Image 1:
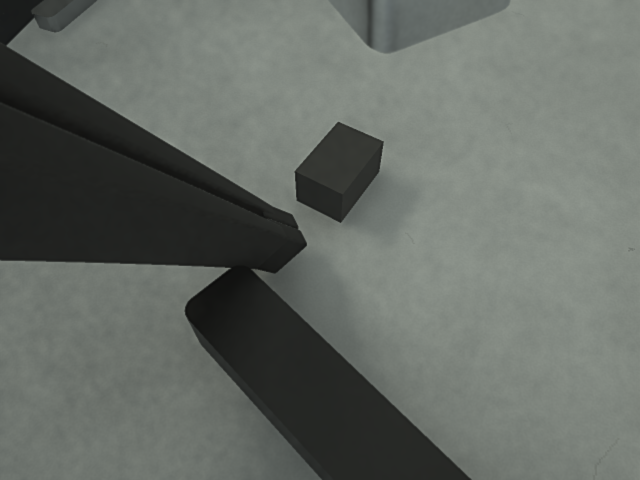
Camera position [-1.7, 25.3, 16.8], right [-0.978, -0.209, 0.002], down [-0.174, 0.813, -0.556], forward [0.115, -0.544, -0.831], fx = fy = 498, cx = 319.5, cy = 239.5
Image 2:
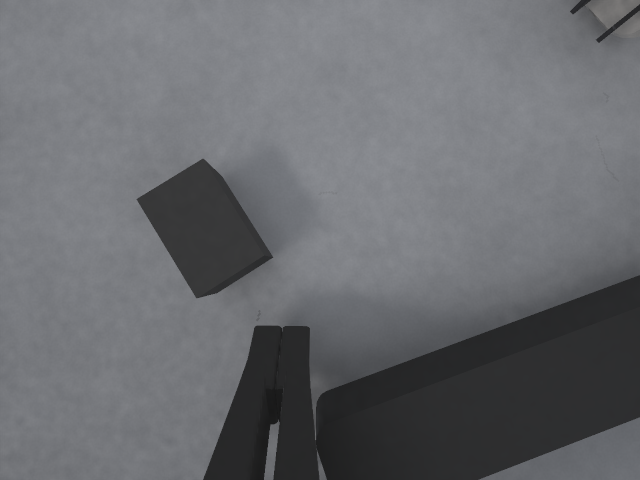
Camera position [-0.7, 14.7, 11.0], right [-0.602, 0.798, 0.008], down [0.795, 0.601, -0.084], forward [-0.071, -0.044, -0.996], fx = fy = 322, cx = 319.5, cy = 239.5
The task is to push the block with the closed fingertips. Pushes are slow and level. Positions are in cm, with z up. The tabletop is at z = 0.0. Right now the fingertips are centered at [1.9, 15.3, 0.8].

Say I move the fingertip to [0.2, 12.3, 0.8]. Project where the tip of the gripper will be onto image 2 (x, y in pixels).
[240, 242]

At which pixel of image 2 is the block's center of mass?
[210, 230]

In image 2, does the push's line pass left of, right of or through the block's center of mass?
Right of it

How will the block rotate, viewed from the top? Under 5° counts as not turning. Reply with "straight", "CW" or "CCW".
CCW
